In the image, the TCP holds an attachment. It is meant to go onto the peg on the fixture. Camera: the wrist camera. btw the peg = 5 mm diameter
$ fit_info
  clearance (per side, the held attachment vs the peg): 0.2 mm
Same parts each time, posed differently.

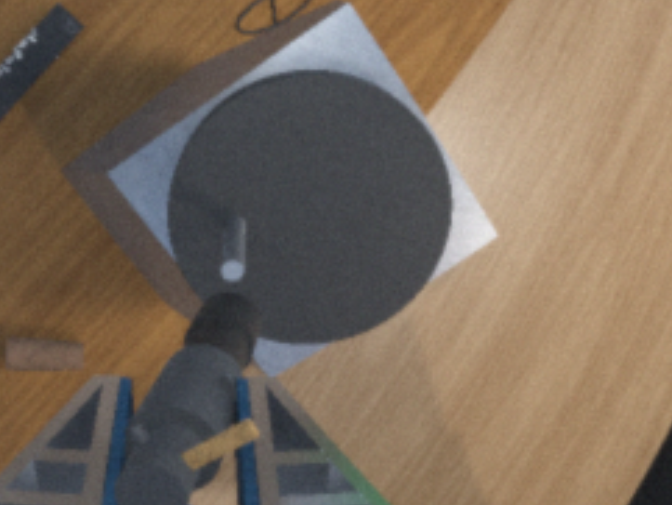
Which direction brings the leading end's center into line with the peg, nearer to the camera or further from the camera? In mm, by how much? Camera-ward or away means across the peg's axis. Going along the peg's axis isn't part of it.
0.0 mm
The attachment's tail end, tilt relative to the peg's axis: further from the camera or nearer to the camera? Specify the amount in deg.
Nearer, 10°
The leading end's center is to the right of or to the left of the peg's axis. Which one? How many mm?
0.0 mm

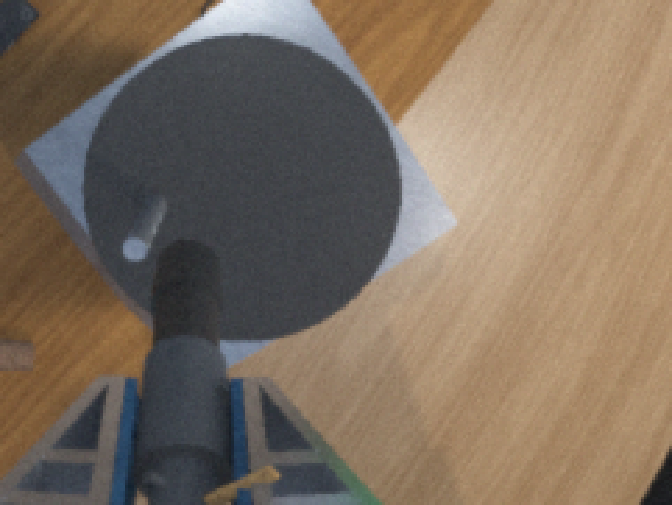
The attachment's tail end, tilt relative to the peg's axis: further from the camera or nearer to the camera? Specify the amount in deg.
Further, 6°
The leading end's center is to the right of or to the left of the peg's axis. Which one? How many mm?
Right, 10.8 mm

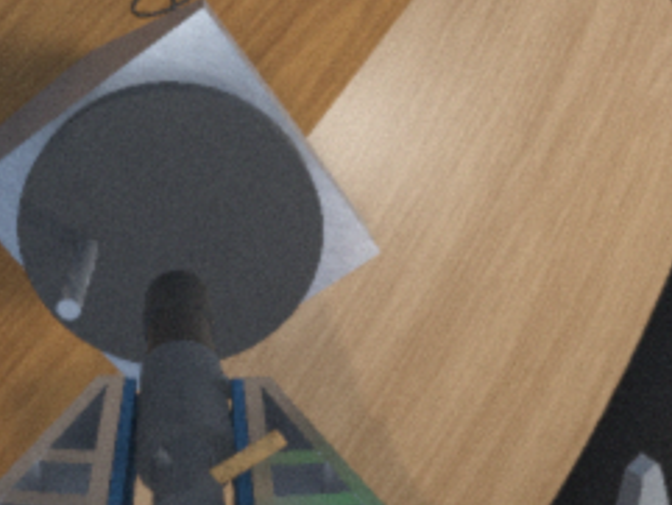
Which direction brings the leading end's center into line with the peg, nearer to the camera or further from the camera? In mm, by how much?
Further, 13.3 mm
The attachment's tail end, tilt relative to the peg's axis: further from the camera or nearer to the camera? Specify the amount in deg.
Nearer, 8°
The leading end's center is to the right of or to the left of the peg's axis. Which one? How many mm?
Right, 21.1 mm

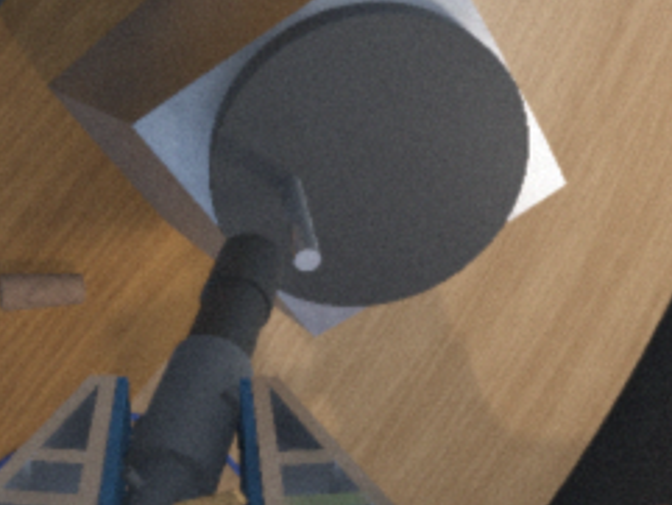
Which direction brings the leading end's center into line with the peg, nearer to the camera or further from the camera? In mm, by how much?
Further, 3.4 mm
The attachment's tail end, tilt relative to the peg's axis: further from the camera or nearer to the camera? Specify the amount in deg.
Nearer, 4°
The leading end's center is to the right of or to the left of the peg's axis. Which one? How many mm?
Left, 10.3 mm

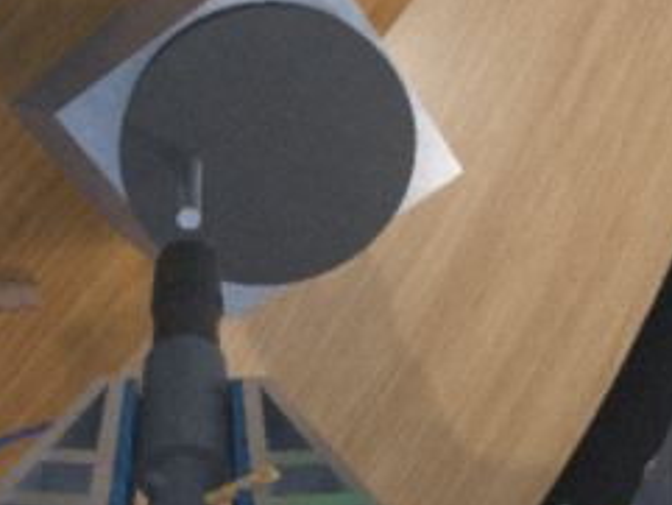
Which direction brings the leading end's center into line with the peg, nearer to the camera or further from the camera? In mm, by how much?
0.0 mm
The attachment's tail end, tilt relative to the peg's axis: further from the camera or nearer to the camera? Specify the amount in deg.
0°
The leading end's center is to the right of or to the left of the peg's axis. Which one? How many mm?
0.0 mm

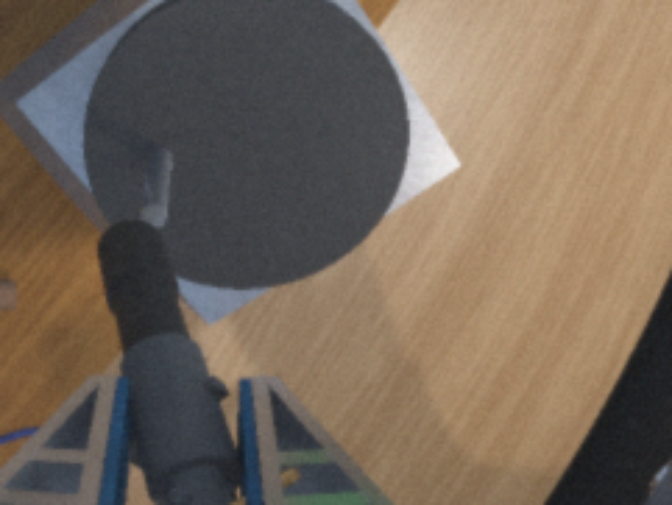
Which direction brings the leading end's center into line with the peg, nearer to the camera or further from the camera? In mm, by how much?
Nearer, 2.5 mm
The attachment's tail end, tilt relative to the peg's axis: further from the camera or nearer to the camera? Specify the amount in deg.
Further, 5°
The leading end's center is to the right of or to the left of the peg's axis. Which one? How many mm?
Left, 3.5 mm
